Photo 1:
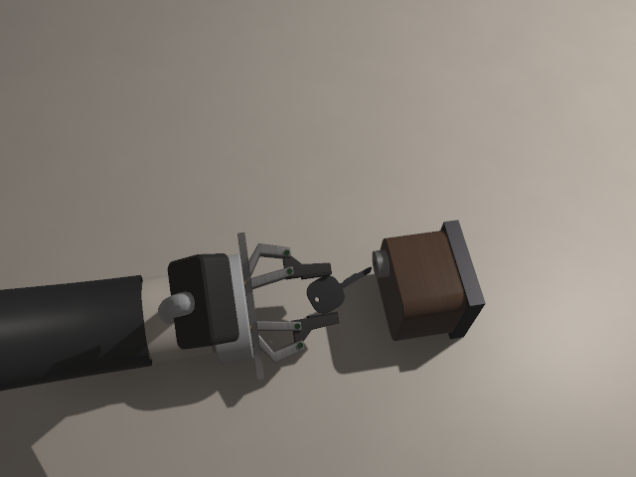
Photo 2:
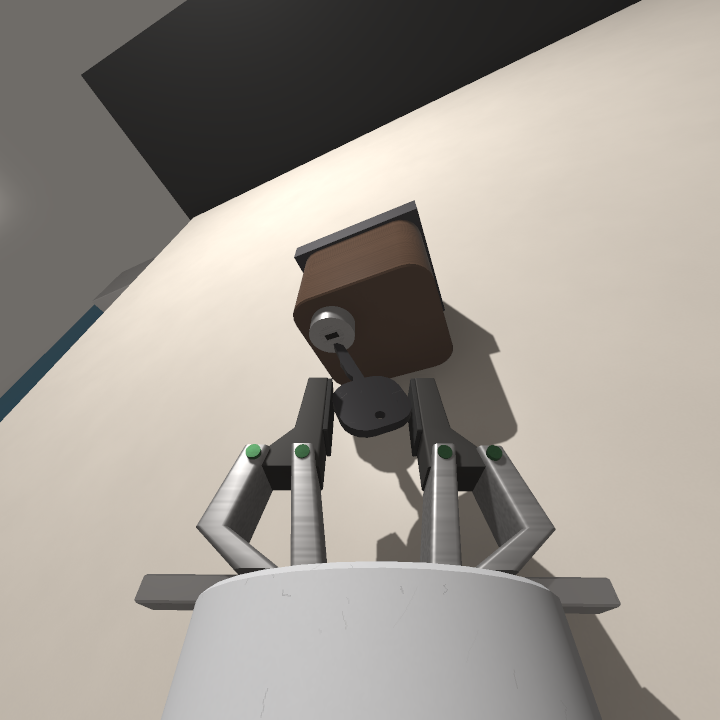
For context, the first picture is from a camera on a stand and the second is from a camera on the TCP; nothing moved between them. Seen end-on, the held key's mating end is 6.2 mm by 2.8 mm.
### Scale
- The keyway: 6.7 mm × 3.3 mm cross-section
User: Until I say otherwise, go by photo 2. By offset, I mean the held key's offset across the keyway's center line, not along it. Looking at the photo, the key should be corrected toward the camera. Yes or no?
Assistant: Yes
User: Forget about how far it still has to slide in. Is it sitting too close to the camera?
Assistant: No
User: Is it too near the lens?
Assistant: No
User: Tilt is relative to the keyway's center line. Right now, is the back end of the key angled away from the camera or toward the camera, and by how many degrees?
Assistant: Toward the camera, 12 degrees
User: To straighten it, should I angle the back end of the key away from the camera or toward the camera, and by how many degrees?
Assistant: Away from the camera, 12 degrees
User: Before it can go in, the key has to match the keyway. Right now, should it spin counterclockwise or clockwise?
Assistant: counterclockwise
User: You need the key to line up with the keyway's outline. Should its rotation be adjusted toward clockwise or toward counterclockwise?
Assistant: It should be adjusted toward counterclockwise.
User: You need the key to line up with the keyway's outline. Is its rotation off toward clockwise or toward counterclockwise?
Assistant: It's off toward clockwise.
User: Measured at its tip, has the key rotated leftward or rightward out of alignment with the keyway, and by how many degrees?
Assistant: Leftward, 20°
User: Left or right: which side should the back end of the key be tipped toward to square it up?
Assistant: Left
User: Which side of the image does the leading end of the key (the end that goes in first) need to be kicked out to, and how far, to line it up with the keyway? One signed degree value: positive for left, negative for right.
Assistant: -20°
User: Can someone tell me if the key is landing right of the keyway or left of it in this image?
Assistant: It's landing right of it.
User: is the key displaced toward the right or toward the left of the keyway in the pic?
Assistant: toward the right
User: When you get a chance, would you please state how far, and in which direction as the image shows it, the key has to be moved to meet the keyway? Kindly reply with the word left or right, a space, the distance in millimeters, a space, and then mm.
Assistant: left 2 mm
